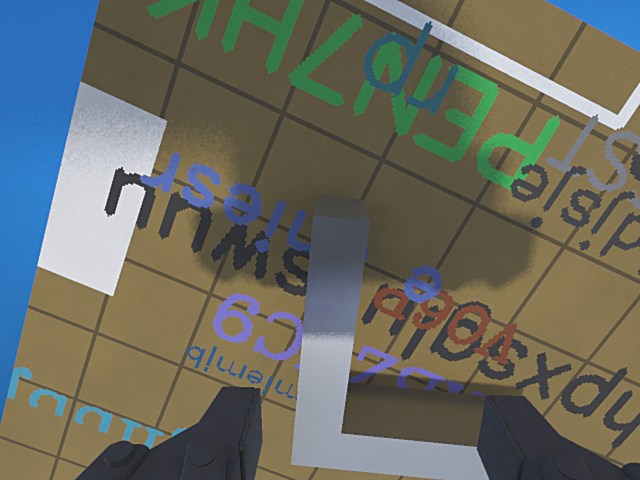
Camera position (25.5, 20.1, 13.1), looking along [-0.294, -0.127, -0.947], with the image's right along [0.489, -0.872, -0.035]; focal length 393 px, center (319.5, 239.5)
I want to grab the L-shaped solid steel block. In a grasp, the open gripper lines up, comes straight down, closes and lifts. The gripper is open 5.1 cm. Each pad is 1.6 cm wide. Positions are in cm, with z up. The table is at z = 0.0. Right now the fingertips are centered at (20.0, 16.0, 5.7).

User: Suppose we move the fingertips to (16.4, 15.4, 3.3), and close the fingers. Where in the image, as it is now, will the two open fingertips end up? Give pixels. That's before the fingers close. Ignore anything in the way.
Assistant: (240, 442) and (399, 448)

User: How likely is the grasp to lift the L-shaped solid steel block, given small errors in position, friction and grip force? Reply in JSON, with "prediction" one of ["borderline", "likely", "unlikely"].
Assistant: {"prediction": "unlikely"}
